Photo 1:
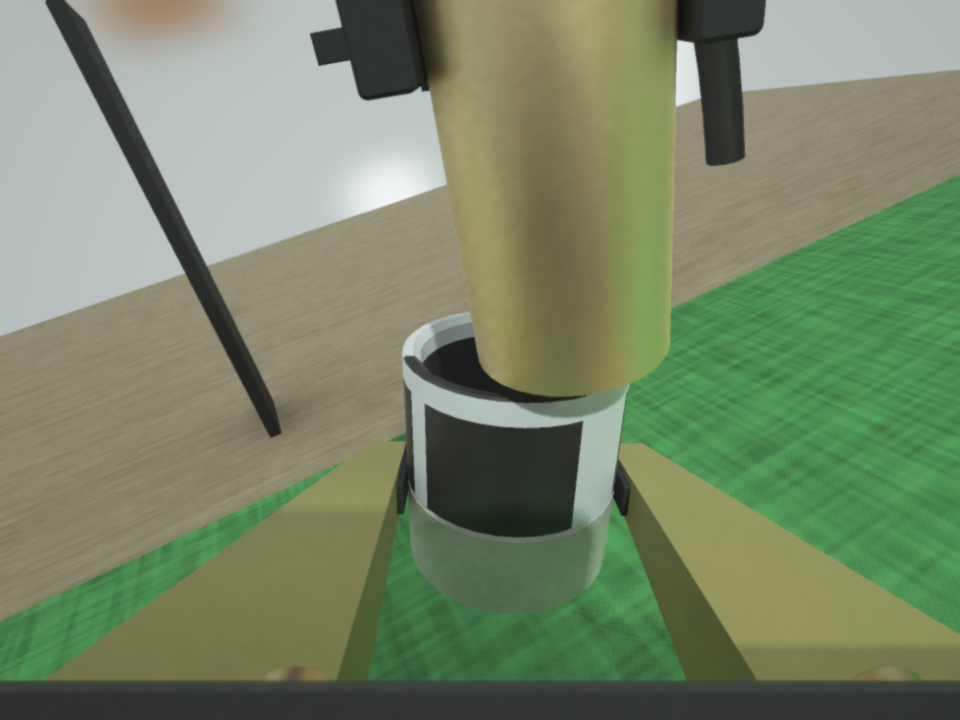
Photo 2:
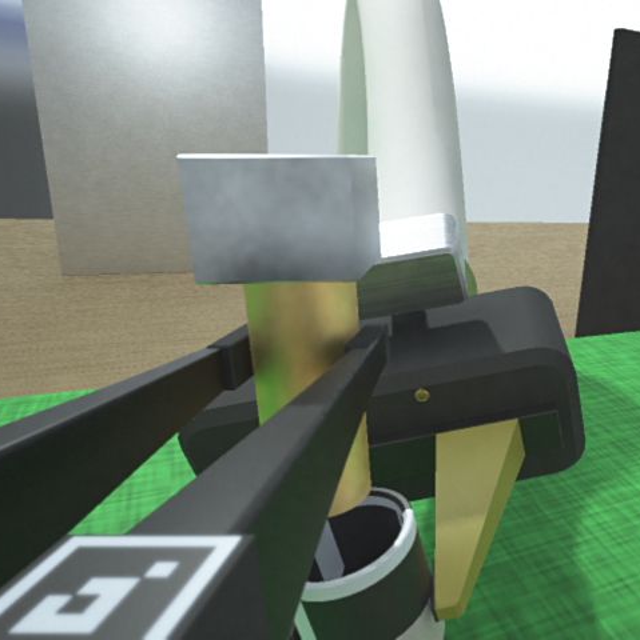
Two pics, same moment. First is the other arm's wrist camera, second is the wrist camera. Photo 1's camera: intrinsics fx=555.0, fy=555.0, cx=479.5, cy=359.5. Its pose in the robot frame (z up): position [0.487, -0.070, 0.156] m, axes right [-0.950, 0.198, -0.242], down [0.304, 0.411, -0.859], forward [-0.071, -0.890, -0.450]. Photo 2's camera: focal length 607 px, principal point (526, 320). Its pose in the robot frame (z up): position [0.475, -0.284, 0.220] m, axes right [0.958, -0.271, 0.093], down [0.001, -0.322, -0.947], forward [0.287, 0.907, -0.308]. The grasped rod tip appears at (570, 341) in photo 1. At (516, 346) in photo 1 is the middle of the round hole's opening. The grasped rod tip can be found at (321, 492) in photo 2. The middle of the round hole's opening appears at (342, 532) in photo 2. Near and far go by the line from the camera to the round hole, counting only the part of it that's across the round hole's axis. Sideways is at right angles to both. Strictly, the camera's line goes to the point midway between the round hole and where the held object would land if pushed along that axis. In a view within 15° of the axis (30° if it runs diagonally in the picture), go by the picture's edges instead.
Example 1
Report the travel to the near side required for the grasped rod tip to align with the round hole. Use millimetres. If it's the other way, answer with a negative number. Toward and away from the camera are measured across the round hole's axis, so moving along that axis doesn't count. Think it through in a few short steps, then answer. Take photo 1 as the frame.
Photo 1: tip at (570, 341), round hole at (516, 346)
Photo 2: tip at (321, 492), round hole at (342, 532)
Let g be the gap along the axis, d the offset away from photo 1's camera, and s the offset to the right in photo 1
s ≈ 7.9 mm
In photo 1 it looks 1.0 mm out along the axis: 0.92 g + 0.39 d - 0.02 s = 1.0
In photo 2 it looks 11.8 mm out along the axis: 0.81 g - 0.5 d + 0.29 s = 11.8
Solving: g = 5.5 mm, d = -10.1 mm
So: -10.1
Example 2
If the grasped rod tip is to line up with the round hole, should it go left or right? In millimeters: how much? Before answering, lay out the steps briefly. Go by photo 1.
Tip at (570, 341), round hole at (516, 346)
Gap along the axis ≈ 5.5 mm
Pushed straight in, it lands at (567, 377)
Its miss has a component of 52.9 px right
Scale that way ≈ 6.7 px/mm
Offset = 52.9 / 6.7 = 7.9 mm
So: left, 7.9 mm
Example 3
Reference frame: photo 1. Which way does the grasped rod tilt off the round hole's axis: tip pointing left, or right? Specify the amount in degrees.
right, 9 degrees
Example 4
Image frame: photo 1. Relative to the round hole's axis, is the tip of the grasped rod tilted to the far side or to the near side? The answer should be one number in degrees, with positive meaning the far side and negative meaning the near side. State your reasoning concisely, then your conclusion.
If it were straight, the grasped rod would be seen about 68° from end-on
It's seen about 60° from end-on
Its tail end leans 68 - 60 = 8° to the near side, so its tip points to the far side
So: 8
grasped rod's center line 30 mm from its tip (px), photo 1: (551, 104)
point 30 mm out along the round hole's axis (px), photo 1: (526, 143)
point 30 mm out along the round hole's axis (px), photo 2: (307, 432)
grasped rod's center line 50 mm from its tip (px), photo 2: (303, 311)
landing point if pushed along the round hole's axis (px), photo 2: (327, 508)
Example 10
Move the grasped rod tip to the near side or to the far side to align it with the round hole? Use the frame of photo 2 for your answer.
near side
